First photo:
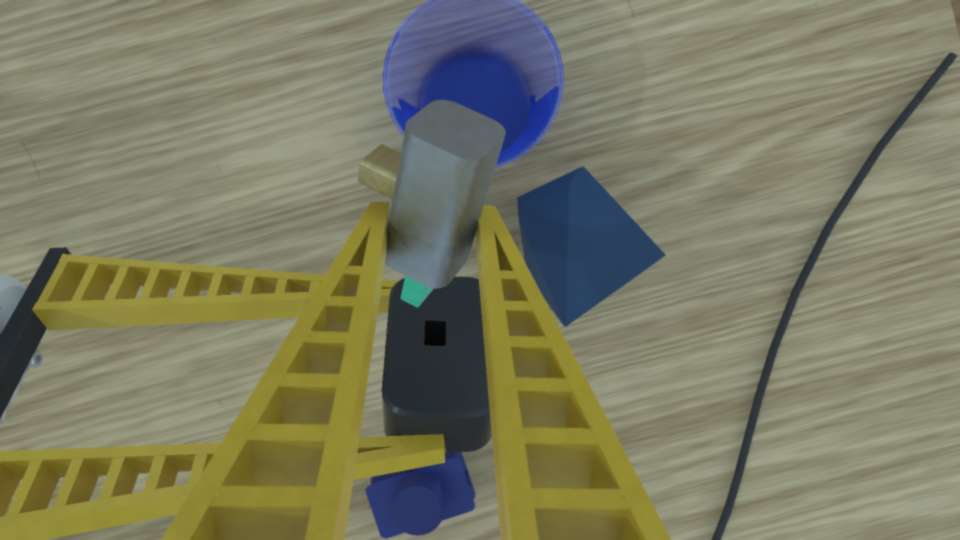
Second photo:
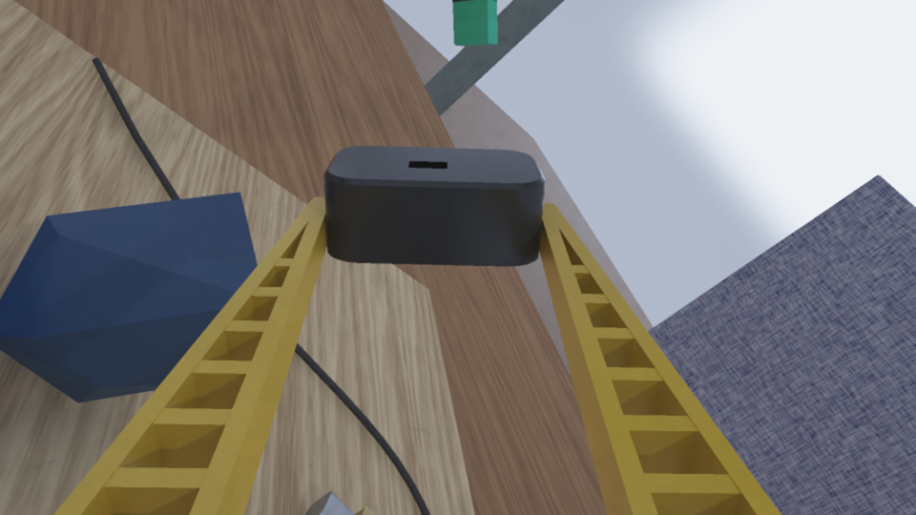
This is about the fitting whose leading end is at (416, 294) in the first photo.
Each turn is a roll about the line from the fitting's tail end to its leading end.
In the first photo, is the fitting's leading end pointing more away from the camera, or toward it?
away

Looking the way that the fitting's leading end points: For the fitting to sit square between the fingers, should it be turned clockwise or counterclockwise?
counterclockwise

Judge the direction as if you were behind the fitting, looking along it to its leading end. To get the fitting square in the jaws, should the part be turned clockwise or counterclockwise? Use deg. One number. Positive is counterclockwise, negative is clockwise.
27

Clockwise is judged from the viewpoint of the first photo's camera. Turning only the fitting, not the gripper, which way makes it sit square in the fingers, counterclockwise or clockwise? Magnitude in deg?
counterclockwise, 27 degrees
